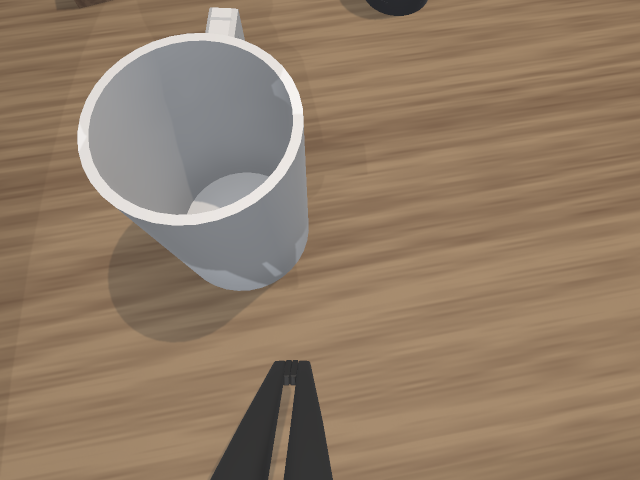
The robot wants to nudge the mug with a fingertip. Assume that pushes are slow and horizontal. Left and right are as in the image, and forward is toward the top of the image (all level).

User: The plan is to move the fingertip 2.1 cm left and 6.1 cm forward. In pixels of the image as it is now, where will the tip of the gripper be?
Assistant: [251, 230]

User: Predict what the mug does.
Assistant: It slides along with almost no turn.

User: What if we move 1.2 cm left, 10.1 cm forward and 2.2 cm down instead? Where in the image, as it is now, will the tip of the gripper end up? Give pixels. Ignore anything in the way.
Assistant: [277, 176]

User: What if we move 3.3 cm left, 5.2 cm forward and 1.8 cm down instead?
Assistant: [232, 258]

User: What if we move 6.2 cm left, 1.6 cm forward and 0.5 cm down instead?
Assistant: [157, 326]

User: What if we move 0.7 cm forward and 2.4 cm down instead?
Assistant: [296, 349]
